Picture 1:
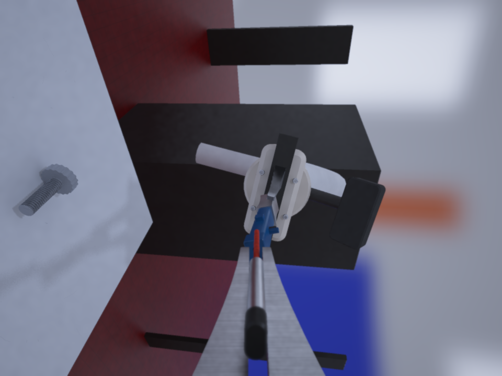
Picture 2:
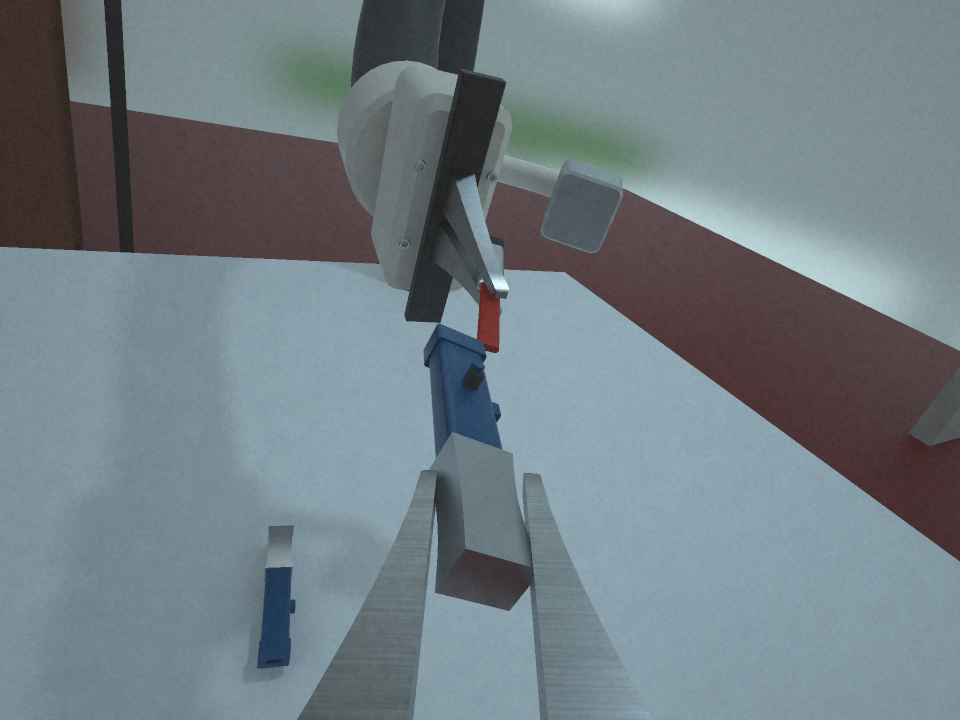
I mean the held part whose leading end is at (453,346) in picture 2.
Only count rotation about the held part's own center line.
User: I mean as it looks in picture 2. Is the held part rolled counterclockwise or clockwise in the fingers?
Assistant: clockwise
